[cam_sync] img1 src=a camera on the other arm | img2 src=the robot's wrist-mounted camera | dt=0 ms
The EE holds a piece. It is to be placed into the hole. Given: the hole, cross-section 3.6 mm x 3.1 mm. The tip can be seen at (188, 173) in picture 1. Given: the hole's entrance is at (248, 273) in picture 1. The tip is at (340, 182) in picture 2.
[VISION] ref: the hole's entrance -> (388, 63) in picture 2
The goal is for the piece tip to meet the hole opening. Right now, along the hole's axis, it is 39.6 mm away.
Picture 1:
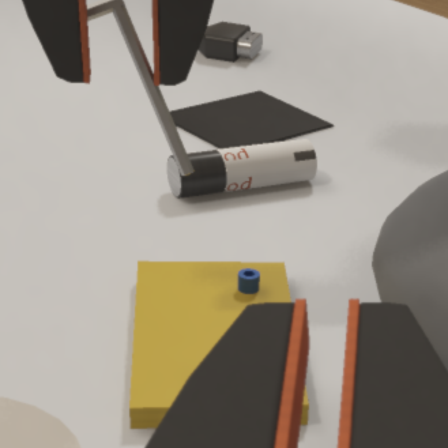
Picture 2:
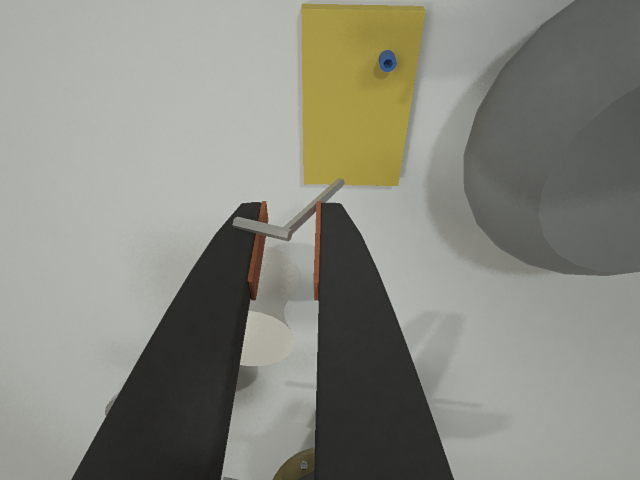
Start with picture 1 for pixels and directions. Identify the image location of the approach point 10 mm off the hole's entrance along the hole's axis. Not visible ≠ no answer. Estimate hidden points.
(249, 241)
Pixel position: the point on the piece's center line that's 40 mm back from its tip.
(117, 5)
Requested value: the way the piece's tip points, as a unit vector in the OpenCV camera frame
[0.32, 0.86, 0.39]
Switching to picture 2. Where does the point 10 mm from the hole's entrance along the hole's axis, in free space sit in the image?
(390, 75)
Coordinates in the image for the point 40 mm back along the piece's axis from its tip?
(285, 233)
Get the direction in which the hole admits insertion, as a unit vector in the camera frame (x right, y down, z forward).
[0.02, -0.67, 0.74]
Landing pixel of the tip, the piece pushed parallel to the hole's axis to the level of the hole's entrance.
(339, 122)
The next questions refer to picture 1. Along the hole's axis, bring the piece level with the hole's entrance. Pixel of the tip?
(190, 317)
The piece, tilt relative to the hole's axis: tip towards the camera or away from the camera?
Towards
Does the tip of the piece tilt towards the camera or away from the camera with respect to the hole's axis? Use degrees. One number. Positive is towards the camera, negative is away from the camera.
13.5
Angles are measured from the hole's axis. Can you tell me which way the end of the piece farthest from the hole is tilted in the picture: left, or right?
Left
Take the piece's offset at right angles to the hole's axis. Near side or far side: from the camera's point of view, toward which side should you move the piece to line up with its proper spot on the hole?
Far side
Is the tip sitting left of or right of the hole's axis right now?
Left
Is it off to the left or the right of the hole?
left
